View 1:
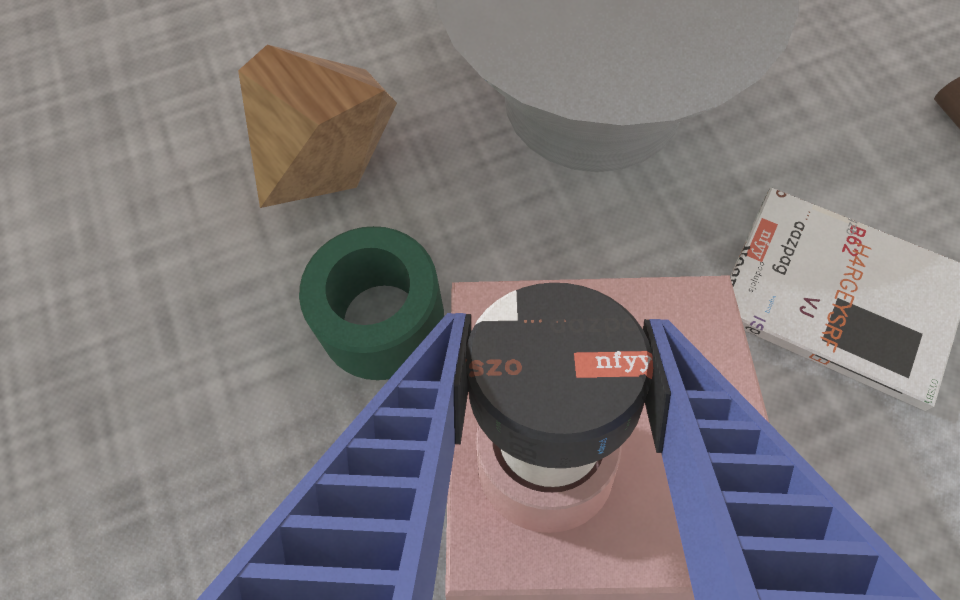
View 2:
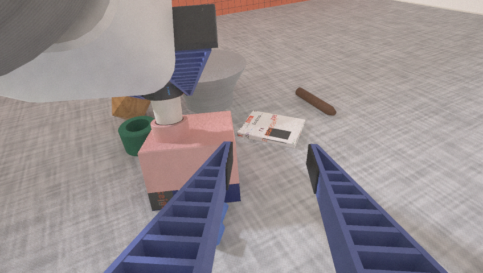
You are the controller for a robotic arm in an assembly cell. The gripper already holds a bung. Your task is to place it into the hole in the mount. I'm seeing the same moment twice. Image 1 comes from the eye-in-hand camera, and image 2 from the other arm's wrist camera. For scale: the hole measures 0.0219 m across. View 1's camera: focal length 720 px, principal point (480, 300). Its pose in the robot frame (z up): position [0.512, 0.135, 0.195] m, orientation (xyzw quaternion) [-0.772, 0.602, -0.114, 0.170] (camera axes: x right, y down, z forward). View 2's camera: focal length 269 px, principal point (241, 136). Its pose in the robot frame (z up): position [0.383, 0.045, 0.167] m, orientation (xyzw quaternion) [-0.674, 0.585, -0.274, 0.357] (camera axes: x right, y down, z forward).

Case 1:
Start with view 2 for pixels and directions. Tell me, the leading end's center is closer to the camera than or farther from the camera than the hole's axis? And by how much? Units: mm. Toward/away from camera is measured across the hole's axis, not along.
0 mm
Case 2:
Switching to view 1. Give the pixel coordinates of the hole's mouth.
(548, 438)
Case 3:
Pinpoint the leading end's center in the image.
(549, 437)
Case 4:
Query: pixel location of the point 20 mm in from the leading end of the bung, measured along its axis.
(555, 387)
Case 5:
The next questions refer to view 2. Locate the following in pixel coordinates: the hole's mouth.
(169, 120)
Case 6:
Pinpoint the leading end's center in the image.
(169, 119)
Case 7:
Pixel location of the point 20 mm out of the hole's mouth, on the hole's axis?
(164, 94)
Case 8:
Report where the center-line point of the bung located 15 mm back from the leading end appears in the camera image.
(165, 101)
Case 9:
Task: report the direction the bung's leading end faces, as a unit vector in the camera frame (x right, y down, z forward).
[0.07, 0.91, 0.41]
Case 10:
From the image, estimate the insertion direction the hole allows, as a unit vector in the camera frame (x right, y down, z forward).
[0.07, 0.91, 0.40]
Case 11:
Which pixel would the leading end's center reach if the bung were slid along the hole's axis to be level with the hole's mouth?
(169, 120)
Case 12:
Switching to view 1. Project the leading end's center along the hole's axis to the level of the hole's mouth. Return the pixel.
(549, 438)
